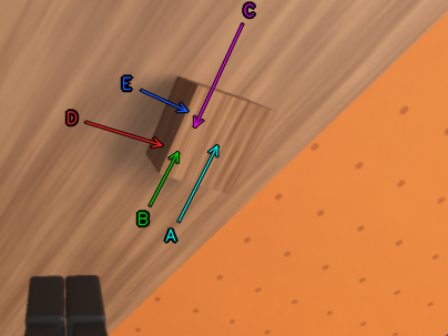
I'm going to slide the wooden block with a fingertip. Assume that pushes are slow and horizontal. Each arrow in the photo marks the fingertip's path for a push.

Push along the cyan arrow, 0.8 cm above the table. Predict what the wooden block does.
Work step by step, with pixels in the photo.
The push goes from [178, 221] to [217, 146].
In the photo, it goes mostly up.
The center of mass is at [204, 135]. Projected to the push's height, it's at [198, 130].
The push's line passes right of the center of mass.
Pushing up, right of the center of mass, turns it counterclockwise.
Answer: It slides, and turns counterclockwise by about 20° (seen from above).
